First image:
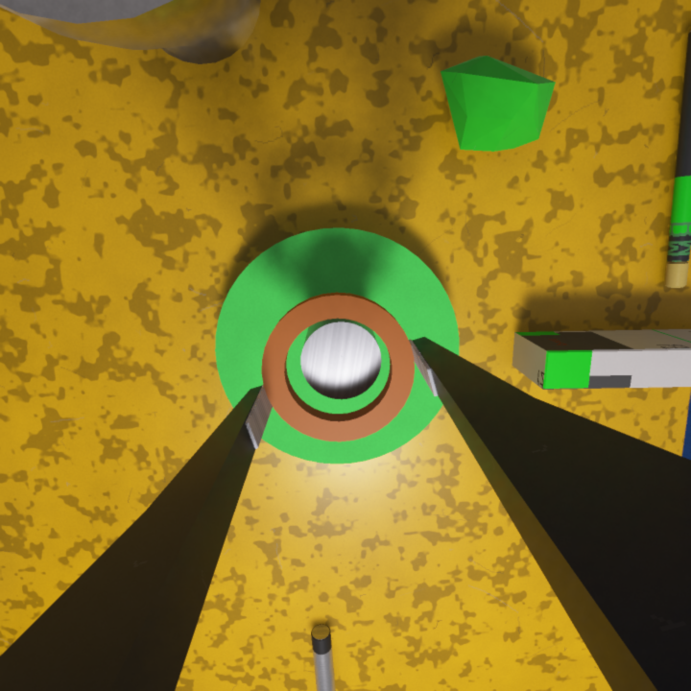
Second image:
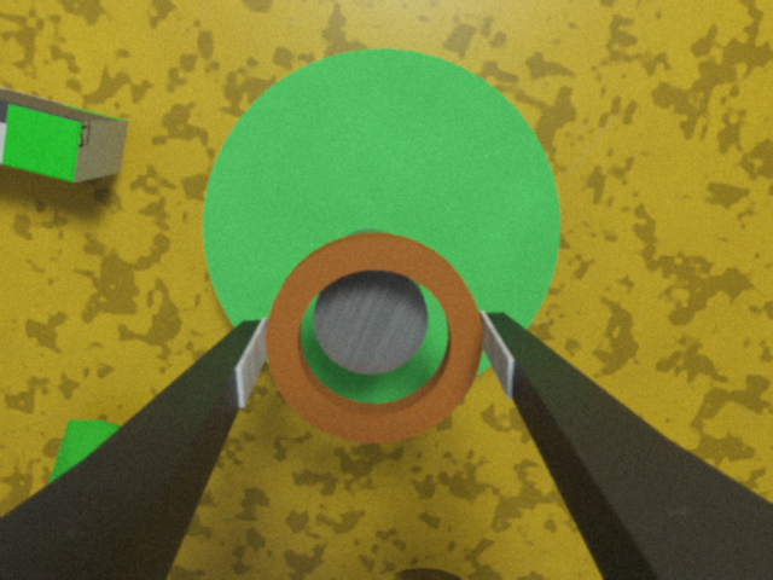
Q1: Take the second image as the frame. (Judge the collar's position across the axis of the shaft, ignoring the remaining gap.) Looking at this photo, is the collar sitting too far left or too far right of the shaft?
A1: It's sitting too far right.

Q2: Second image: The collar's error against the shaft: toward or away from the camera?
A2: Away
